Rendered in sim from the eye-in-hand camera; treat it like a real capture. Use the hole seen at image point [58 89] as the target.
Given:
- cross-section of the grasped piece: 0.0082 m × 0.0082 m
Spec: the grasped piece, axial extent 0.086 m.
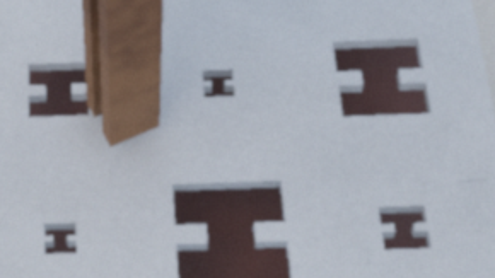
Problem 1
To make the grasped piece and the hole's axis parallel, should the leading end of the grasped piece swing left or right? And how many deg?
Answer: 1° right
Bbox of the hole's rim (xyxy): [28, 62, 88, 117]
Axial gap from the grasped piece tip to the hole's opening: 1 mm
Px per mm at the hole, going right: 6.4
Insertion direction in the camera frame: [0.08, 0.58, 0.81]
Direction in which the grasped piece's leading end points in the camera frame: [0.06, 0.60, 0.80]
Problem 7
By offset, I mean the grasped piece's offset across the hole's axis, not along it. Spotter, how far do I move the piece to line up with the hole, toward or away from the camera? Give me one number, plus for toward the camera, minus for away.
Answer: -6 mm
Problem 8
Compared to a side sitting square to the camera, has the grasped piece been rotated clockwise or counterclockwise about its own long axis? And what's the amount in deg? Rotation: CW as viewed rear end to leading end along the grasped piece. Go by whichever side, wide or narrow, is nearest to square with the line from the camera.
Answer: 25° counterclockwise
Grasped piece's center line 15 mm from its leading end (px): (122, 63)
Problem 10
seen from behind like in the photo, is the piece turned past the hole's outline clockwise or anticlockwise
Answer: anticlockwise
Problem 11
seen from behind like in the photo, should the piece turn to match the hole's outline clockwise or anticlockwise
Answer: clockwise
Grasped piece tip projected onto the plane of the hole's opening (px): (123, 119)
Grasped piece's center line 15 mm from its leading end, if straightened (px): (120, 65)
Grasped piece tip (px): (123, 115)
